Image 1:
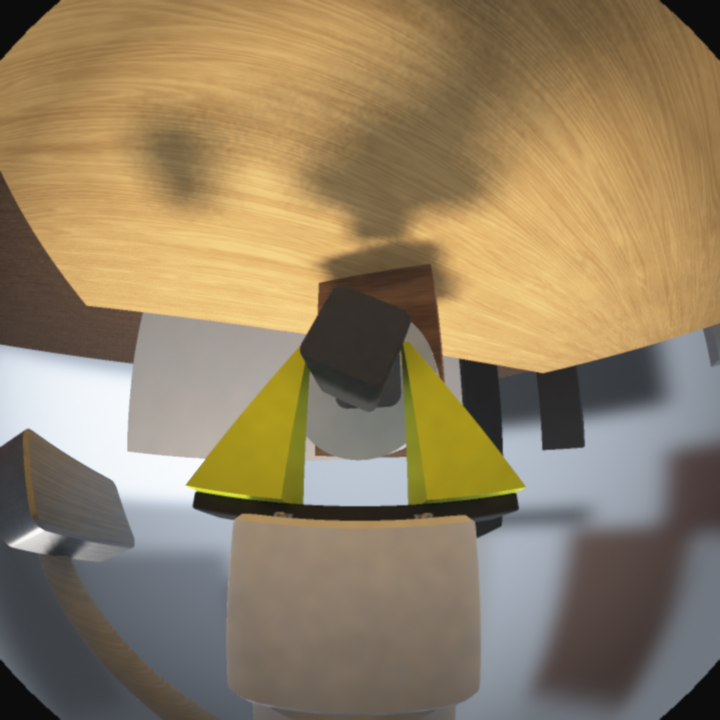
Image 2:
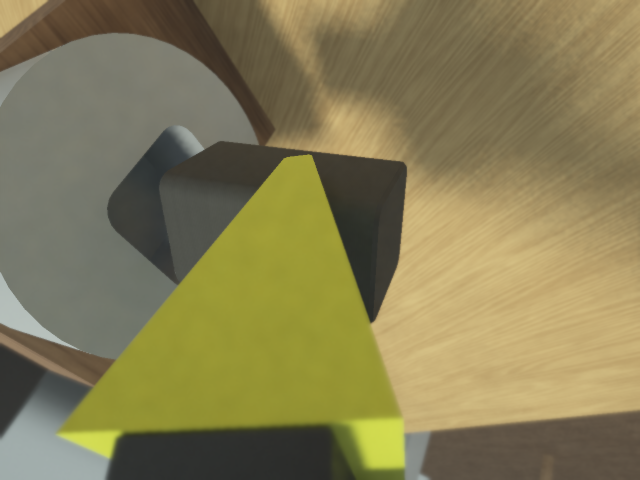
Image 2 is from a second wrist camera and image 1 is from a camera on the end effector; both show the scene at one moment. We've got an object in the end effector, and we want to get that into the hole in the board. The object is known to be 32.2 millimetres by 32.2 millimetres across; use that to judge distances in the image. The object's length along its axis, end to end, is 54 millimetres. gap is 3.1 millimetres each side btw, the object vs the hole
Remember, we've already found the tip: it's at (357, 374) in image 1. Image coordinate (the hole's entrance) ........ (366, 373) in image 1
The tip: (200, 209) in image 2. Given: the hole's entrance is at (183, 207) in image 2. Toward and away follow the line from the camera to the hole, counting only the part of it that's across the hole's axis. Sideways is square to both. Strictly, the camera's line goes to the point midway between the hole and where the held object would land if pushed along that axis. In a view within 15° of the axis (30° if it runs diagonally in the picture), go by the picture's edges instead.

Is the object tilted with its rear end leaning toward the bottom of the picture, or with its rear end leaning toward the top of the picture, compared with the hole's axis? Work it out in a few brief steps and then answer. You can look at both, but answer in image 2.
Tip at (200, 209)
50 mm back along its center line: (374, 238)
If it were straight, that would be at (352, 207)
The difference has a component of 33.4 px toward the bottom of the picture
At about 4.28 px/mm, that's 33.4 / 4.28 = 7.8 mm
Its rear end leans asin(7.8 / 50) = 9° that way, so its tip points toward the top of the picture
Answer: down
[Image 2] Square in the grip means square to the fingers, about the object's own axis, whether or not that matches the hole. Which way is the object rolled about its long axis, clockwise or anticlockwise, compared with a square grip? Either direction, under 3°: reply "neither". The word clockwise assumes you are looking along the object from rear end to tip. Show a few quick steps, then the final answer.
Across its tip, its midline runs from (192, 157) to (207, 255)
Square in the fingers, that would run from (179, 171) to (217, 241)
So it's rolled about 25° clockwise
Answer: clockwise
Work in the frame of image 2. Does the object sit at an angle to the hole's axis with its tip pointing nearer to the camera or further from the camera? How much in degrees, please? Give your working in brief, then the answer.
If it were straight, the object would be seen about 40° from end-on
It's seen about 58° from end-on
Its rear end leans 58 - 40 = 18° further from the camera, so its tip points nearer to the camera
Answer: 18° nearer
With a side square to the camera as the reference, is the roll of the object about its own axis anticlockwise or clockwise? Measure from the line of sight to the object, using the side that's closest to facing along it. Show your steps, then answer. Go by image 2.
Across its tip, its midline runs from (192, 157) to (207, 255)
Square to the camera, that would run from (209, 155) to (191, 262)
So it's rolled about 30° anticlockwise
Answer: anticlockwise
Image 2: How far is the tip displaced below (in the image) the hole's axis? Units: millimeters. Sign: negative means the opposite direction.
0.6
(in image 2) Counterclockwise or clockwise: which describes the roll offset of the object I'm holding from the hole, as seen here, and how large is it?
Clockwise, 25°.
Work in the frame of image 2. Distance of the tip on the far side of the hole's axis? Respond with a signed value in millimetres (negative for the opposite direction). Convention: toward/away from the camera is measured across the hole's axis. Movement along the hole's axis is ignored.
-2.8
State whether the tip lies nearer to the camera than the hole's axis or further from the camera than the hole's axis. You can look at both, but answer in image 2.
nearer
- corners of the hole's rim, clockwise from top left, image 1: (335, 344), (398, 337), (401, 406), (335, 409)
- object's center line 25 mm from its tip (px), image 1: (357, 359)
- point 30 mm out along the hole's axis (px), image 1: (347, 361)
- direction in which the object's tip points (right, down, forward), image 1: [0.00, 0.32, 0.95]
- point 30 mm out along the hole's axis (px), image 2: (257, 206)
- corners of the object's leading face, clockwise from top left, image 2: (156, 178), (222, 140), (232, 232), (177, 283)
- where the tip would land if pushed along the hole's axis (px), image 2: (175, 209)
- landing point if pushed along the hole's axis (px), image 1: (363, 378)
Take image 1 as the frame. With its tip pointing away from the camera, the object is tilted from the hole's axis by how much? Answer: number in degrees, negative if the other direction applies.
13
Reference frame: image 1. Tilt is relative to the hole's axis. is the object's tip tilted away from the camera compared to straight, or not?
yes
